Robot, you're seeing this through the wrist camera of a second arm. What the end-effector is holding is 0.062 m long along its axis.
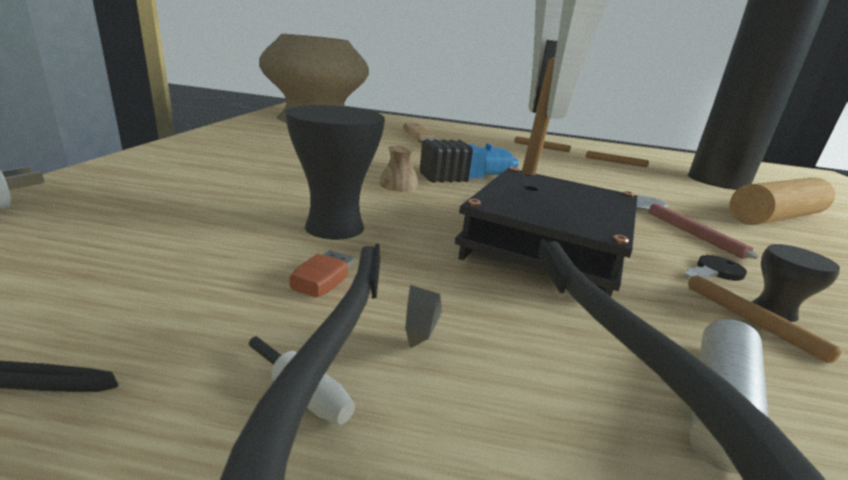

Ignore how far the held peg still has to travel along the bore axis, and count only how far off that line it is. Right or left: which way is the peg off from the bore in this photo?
It's off to the left.
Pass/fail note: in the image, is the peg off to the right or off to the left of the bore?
Off to the left
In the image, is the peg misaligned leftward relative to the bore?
Yes
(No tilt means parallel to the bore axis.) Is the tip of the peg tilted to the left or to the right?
The tip is tilted to the left.
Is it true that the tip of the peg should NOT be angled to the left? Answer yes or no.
yes
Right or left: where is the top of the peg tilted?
right
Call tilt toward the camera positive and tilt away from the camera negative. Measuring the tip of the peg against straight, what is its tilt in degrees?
-8°
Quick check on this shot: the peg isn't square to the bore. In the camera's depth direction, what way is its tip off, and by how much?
Away from the camera, 8°
